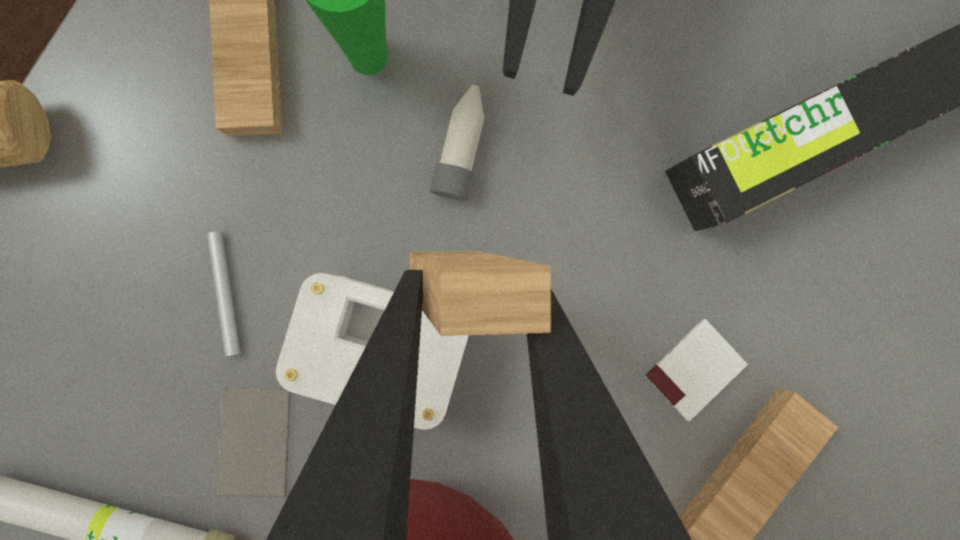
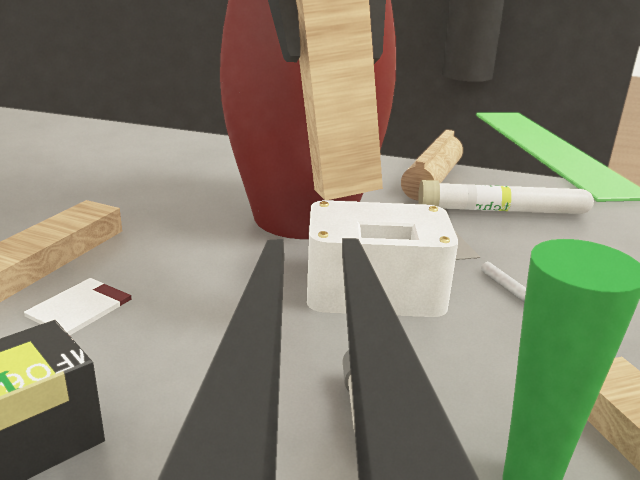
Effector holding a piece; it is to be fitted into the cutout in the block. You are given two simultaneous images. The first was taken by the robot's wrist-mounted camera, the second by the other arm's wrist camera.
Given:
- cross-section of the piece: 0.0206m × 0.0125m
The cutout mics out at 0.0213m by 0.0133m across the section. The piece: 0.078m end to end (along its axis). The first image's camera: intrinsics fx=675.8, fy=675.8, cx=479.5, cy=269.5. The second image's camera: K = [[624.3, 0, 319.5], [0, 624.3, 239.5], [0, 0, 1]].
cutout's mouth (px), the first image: [373, 328]
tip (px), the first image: [444, 272]
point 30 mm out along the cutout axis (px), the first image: [362, 333]
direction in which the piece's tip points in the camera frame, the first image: [-0.17, -0.06, 0.98]
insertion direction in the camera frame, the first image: [-0.04, 0.03, 1.00]
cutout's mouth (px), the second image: [387, 230]
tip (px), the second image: [348, 189]
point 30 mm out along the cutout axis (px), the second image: [394, 158]
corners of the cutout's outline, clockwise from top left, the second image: [360, 222], [412, 224], [416, 238], [361, 236]
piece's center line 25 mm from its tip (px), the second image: [341, 117]
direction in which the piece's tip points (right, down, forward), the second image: [0.11, 0.91, 0.39]
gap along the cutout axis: 26 mm
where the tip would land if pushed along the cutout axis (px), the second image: [343, 256]
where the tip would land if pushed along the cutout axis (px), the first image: [445, 275]
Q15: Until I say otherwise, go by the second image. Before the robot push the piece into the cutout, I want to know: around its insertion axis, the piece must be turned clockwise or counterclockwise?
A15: Clockwise
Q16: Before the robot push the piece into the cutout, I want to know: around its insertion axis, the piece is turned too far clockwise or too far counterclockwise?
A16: Too far counterclockwise
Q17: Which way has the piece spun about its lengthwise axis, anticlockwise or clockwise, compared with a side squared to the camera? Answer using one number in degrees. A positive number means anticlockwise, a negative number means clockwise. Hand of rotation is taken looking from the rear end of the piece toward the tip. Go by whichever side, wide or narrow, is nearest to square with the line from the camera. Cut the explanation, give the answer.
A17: 17
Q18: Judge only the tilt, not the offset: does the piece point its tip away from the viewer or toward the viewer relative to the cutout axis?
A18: toward
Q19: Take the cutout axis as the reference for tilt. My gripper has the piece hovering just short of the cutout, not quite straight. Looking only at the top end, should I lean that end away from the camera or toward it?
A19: Toward the camera.
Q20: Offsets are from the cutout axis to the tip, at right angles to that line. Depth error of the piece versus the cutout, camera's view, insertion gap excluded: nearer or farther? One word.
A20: nearer
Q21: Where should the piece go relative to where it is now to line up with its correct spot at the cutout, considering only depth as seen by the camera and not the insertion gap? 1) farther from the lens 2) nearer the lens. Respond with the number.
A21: 1
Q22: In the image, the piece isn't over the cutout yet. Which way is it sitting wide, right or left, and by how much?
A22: Left, 16 mm
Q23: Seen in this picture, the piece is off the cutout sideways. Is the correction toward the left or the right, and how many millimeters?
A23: Toward the right, 16 mm
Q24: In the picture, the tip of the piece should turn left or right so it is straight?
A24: left
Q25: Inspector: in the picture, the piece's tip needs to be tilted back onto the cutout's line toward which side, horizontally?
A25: Left
